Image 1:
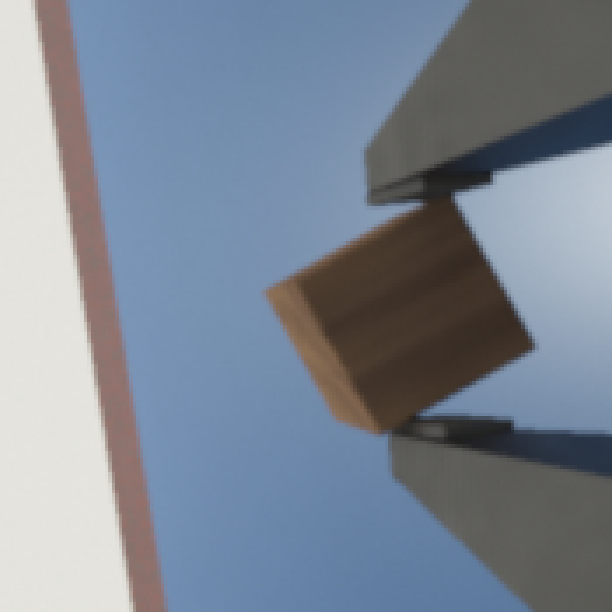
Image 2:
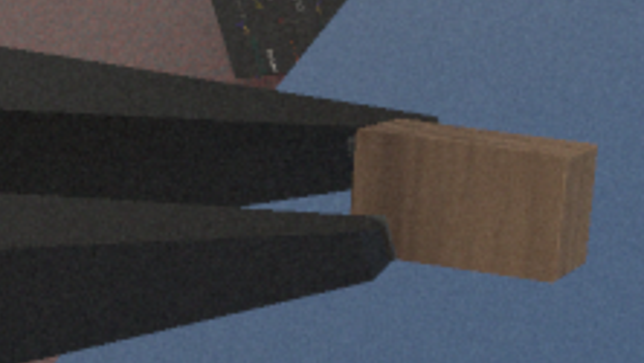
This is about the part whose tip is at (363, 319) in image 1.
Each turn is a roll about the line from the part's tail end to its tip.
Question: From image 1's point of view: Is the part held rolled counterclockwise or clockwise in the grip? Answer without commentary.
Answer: counterclockwise
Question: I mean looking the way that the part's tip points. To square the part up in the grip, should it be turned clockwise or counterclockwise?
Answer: clockwise
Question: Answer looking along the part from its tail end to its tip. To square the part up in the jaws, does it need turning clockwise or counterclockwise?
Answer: clockwise
